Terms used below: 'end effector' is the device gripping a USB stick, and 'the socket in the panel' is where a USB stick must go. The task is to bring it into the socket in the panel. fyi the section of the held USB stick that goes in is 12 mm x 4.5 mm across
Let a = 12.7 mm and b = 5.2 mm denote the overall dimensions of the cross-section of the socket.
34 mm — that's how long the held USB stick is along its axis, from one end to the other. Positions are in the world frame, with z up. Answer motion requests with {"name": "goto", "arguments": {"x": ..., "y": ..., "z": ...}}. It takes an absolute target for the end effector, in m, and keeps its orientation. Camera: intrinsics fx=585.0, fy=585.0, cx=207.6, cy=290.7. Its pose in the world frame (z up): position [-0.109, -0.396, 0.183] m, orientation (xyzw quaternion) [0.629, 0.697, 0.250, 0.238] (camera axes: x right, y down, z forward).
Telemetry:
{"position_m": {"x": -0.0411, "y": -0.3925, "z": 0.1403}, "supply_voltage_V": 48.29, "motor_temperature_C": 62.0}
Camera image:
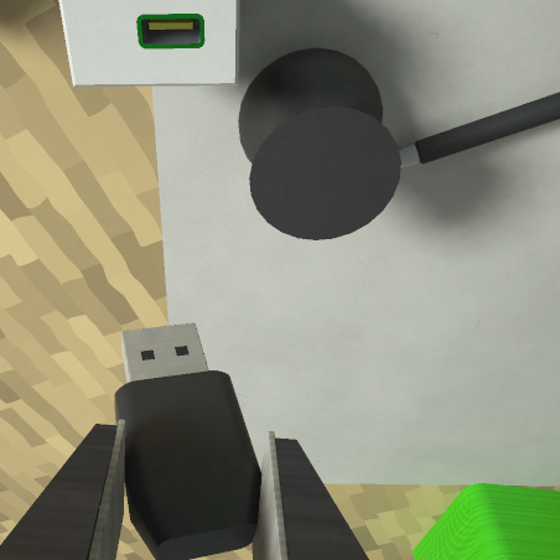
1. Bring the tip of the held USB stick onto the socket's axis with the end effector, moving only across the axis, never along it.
{"name": "goto", "arguments": {"x": -0.0680, "y": -0.3963, "z": 0.1403}}
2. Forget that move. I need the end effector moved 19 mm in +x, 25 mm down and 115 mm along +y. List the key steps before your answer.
Now at {"x": -0.0411, "y": -0.3925, "z": 0.1403}
Move by {"x": 0.0190, "y": 0.1150, "z": -0.0250}
x: -0.0411 + 0.0190 = -0.0221
y: -0.3925 + 0.1150 = -0.2775
z: 0.1403 - 0.0250 = 0.1153
Answer: {"name": "goto", "arguments": {"x": -0.0221, "y": -0.2775, "z": 0.1153}}
